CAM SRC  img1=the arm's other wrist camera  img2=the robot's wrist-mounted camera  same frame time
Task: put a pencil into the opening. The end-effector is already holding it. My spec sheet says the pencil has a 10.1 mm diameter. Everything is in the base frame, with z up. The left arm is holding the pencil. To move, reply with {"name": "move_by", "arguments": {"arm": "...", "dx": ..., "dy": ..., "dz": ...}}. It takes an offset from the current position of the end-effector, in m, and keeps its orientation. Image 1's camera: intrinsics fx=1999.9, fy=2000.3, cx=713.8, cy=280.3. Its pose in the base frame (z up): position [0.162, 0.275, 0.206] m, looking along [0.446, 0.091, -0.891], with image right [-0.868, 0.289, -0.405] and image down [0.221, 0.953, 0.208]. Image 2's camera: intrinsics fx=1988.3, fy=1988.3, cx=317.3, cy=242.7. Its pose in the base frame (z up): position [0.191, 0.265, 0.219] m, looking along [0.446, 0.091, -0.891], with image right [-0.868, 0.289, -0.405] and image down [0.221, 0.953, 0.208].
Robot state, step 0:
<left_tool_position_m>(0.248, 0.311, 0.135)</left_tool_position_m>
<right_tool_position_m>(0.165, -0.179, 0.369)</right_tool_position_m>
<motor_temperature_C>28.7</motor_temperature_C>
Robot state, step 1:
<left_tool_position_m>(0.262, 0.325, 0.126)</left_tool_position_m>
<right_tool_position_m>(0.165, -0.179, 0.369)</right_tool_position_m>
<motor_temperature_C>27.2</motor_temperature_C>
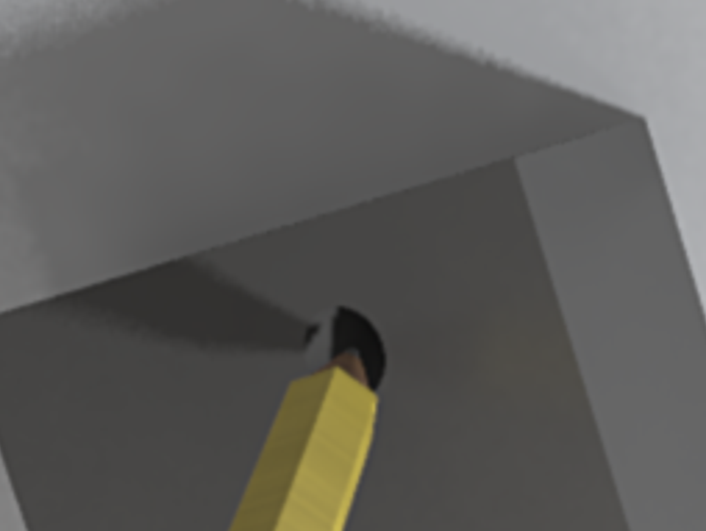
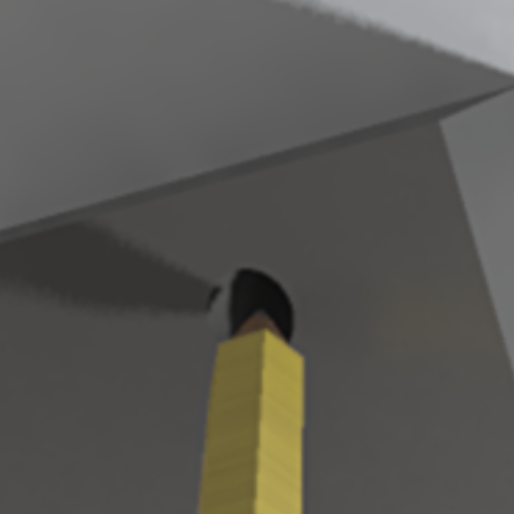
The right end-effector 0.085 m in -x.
{"name": "move_by", "arguments": {"arm": "right", "dx": -0.085, "dy": 0.000, "dz": 0.000}}
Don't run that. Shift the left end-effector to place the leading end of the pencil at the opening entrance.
{"name": "move_by", "arguments": {"arm": "left", "dx": 0.001, "dy": 0.000, "dz": 0.000}}
